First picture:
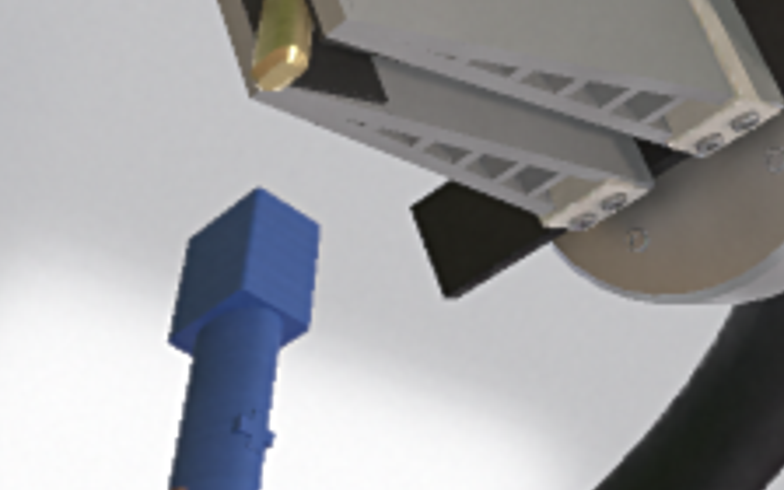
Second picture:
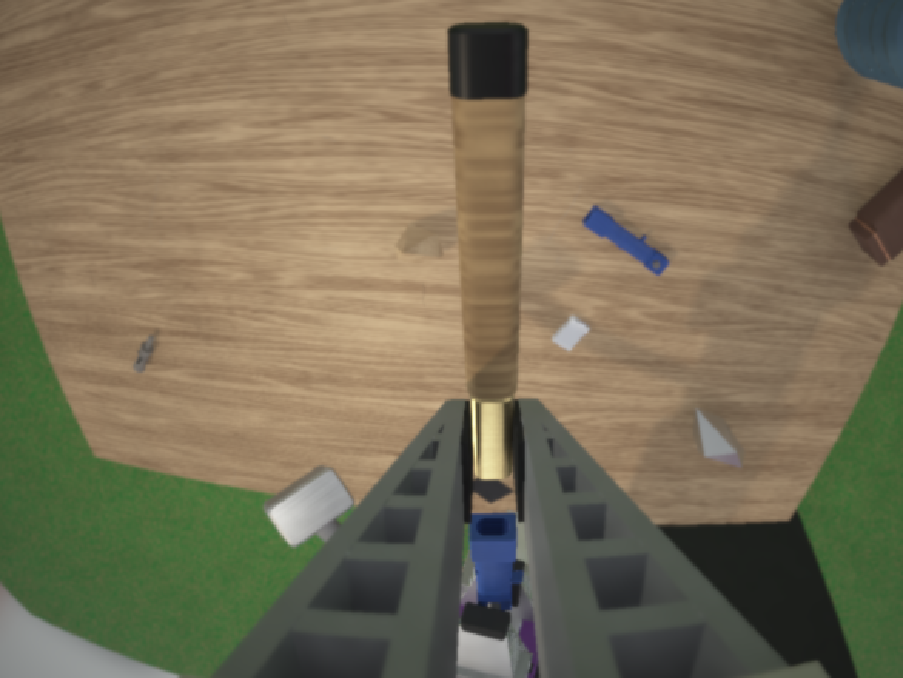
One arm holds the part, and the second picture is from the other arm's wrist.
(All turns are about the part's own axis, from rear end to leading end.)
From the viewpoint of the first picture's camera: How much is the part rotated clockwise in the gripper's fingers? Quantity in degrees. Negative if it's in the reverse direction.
16
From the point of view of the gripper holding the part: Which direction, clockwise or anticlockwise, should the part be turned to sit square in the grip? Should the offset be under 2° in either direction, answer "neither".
anticlockwise
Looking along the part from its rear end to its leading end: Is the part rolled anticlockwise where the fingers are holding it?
no
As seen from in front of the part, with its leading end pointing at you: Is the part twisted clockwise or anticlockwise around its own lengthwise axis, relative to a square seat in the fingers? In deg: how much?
anticlockwise, 16°
